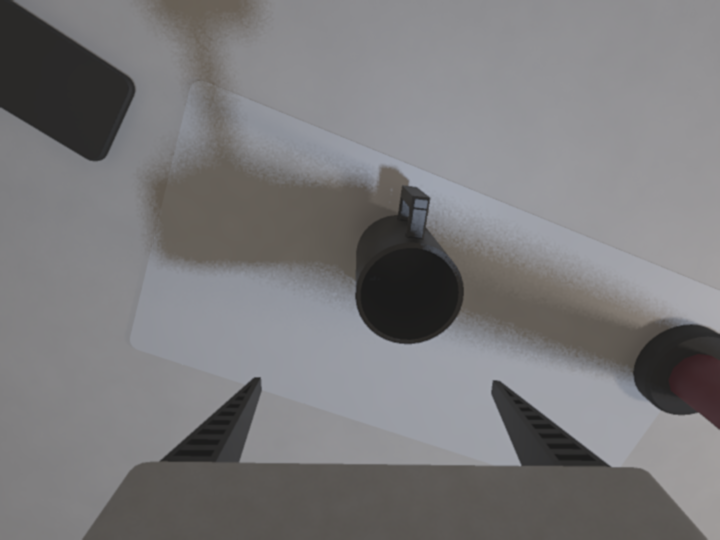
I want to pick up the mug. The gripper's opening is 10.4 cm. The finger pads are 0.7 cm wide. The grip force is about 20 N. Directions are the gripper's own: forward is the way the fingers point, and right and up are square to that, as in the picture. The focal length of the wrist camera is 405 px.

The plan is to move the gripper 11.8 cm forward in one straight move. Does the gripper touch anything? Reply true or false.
true

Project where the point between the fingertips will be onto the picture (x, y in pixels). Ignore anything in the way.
(369, 292)

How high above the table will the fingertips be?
7.4 cm

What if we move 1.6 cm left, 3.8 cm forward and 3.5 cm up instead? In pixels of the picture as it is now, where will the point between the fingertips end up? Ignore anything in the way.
(343, 284)

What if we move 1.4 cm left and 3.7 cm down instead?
(345, 452)
